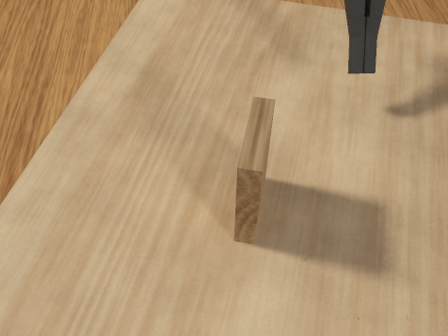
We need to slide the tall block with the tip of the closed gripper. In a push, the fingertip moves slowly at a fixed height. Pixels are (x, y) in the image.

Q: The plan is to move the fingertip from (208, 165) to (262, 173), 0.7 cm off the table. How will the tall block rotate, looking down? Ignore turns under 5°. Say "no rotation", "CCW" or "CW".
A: CW
